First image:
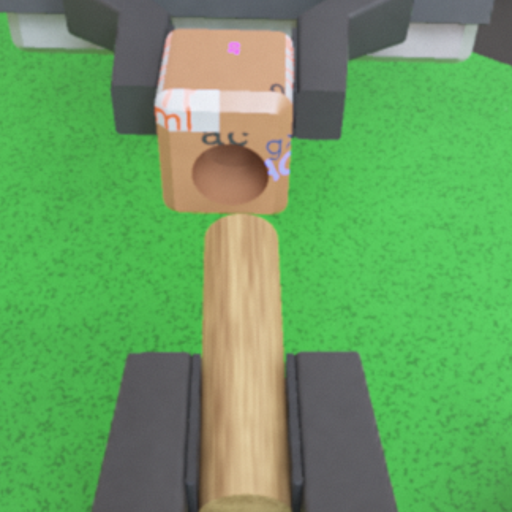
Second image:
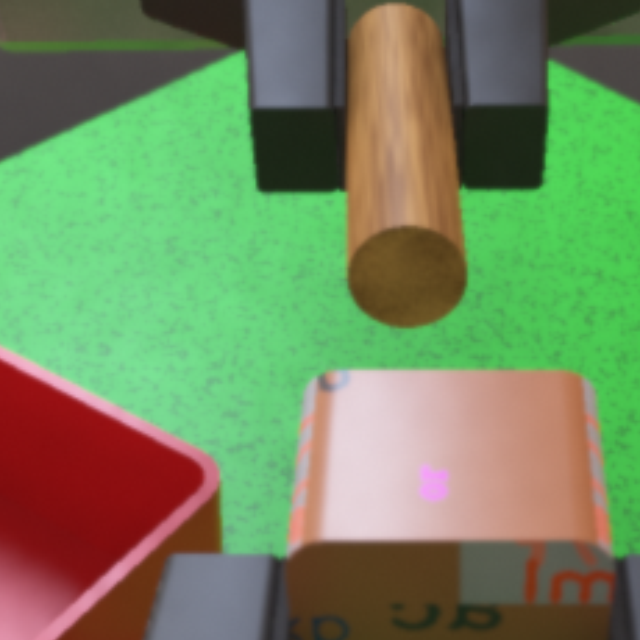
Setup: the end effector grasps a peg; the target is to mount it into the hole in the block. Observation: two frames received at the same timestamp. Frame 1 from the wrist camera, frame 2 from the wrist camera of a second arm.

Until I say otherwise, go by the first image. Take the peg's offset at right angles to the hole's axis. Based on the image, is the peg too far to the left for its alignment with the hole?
No
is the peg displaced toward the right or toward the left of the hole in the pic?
toward the right
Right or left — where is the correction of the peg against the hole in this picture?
Left
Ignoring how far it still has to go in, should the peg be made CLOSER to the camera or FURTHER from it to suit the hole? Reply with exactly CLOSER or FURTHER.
FURTHER
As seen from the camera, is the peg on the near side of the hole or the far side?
near
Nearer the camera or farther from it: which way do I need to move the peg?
Farther from it.
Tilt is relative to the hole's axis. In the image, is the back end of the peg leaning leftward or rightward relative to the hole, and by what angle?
Rightward, 3°
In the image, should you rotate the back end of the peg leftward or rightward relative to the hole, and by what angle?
Leftward, 3°
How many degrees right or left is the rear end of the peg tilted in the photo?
3° right.
